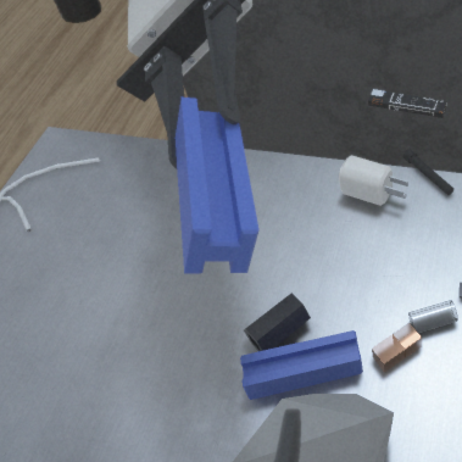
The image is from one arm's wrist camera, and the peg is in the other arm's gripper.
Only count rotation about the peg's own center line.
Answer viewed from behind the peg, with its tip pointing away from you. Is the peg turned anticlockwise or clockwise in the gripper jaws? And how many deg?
Clockwise, 31.3 deg
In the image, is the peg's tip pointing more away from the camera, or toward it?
Toward
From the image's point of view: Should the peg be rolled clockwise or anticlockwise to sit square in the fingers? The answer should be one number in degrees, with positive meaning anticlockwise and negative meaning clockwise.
-31.3
